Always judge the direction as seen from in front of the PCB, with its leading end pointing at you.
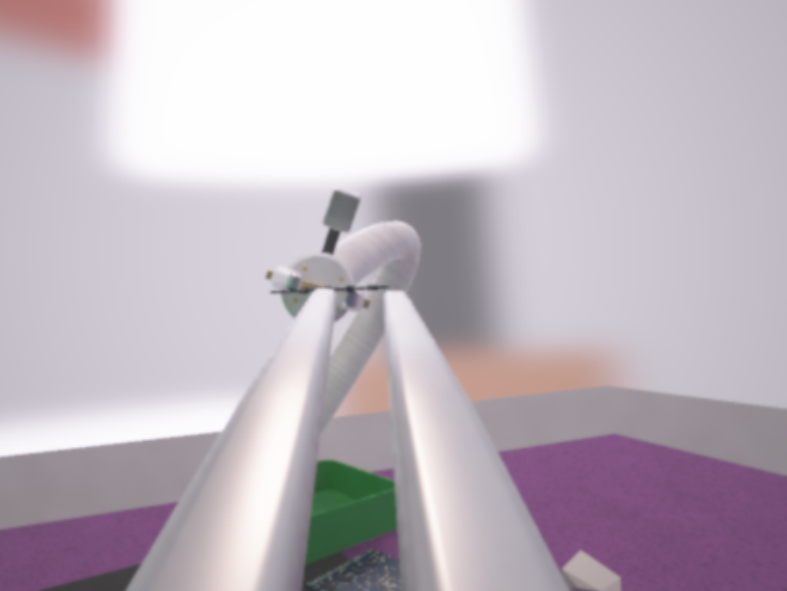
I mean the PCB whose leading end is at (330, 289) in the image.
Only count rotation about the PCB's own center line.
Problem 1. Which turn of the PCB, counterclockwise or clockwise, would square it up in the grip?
clockwise
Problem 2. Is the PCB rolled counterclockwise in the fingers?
yes
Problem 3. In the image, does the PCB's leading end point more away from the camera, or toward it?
toward
